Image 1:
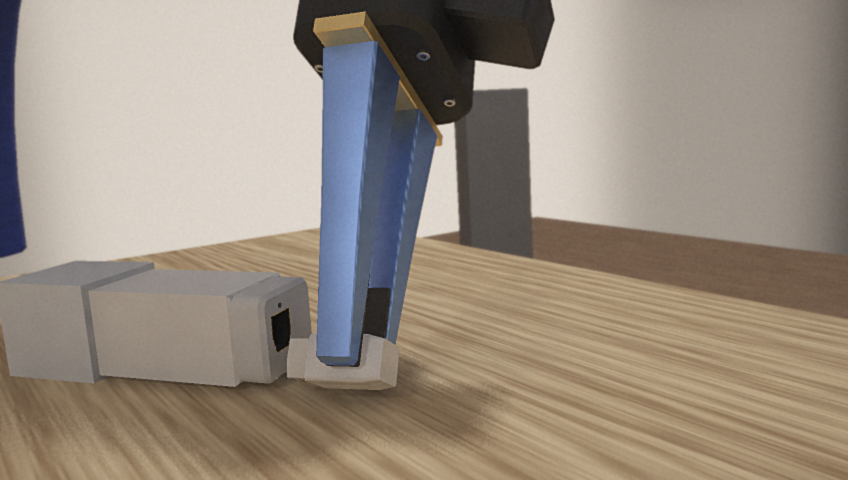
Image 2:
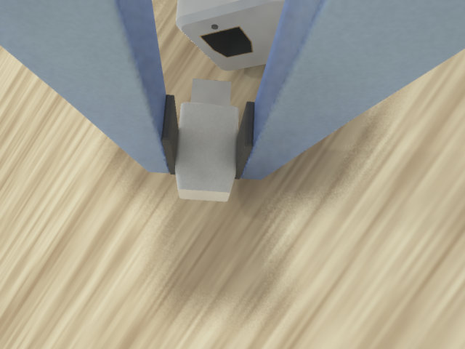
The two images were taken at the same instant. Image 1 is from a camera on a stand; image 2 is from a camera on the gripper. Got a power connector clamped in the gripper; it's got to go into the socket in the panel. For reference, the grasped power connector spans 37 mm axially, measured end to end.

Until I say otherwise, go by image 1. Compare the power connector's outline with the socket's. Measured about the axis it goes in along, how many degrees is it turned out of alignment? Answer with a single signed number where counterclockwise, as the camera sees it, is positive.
-31 degrees
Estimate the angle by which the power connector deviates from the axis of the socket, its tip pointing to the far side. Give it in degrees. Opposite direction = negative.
0
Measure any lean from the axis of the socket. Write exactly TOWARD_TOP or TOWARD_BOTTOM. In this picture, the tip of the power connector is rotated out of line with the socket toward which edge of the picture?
TOWARD_BOTTOM
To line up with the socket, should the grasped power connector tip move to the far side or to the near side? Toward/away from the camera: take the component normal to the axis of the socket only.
far side
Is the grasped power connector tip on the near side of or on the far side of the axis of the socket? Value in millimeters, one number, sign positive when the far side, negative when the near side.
-6.9
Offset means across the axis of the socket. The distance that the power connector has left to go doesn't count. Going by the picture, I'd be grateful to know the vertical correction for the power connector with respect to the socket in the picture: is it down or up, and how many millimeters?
Up, 10.6 mm
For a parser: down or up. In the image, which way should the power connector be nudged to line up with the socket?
up
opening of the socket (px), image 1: (281, 330)
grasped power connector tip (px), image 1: (295, 360)
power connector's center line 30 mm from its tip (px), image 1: (372, 362)
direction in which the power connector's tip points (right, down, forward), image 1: [-0.95, 0.03, 0.32]
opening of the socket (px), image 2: (229, 43)
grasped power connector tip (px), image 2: (211, 89)
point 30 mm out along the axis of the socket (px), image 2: (225, 134)
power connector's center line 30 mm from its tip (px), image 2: (205, 175)
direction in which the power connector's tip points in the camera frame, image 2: [0.05, -0.96, 0.27]
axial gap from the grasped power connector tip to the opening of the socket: 10.6 mm
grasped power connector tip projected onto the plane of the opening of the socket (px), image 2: (213, 60)
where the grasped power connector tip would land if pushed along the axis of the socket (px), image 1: (269, 358)
